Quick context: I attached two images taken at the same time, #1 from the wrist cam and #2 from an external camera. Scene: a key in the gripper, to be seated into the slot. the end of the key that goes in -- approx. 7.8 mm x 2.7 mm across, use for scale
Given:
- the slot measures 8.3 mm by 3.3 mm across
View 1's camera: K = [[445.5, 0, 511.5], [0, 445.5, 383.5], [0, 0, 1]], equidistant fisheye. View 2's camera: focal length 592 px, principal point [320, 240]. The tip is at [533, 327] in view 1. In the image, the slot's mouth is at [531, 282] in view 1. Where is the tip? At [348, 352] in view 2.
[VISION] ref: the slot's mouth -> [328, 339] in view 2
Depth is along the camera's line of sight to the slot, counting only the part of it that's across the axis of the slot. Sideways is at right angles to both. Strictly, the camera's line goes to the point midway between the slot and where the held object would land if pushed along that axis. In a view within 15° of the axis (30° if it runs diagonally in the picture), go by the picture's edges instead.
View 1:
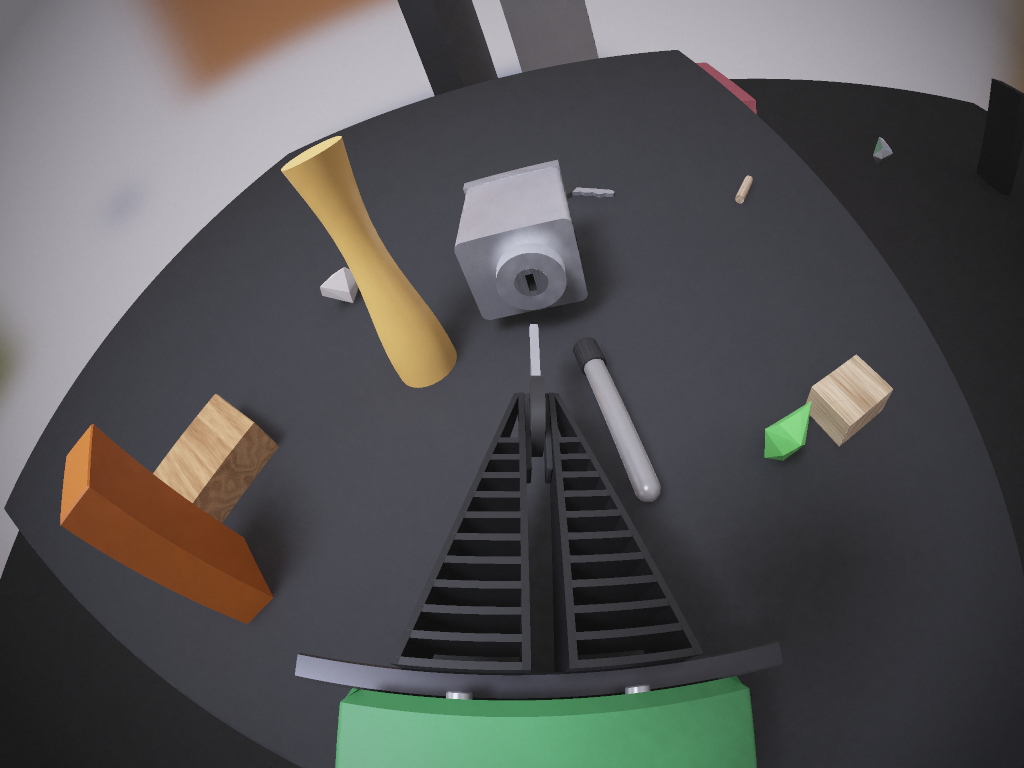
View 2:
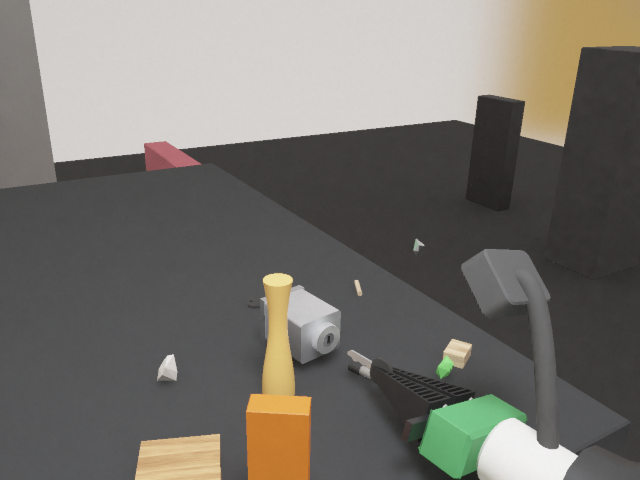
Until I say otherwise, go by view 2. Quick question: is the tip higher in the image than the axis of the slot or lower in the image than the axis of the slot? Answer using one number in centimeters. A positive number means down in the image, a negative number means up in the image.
0.00
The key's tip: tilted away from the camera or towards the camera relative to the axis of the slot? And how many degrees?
Away, 1.5 degrees
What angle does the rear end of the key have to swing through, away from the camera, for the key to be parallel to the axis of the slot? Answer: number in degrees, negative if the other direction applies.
+1.5
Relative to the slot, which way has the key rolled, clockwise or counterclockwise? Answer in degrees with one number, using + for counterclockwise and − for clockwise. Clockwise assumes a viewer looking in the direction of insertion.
-15.7
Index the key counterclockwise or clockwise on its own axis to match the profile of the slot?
Counterclockwise
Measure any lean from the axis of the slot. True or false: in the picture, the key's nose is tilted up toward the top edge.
False
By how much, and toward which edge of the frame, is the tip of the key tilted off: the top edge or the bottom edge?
1.6° toward the bottom edge
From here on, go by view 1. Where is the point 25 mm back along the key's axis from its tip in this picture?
[535, 377]
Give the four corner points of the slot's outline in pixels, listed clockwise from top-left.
[524, 275], [532, 273], [537, 289], [529, 291]
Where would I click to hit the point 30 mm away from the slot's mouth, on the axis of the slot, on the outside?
[533, 332]
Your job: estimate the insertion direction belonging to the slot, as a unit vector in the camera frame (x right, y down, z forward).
[0.00, -0.75, 0.66]
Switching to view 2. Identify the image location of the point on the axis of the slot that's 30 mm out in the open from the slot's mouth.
[350, 354]
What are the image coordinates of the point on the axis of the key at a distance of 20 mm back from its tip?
[364, 362]
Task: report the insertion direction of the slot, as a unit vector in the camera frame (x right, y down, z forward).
[-0.64, -0.30, 0.71]
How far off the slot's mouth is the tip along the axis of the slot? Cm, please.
2.74 cm
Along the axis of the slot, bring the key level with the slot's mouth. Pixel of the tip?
[328, 339]
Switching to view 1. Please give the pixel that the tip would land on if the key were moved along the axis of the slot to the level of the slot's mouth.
[531, 282]
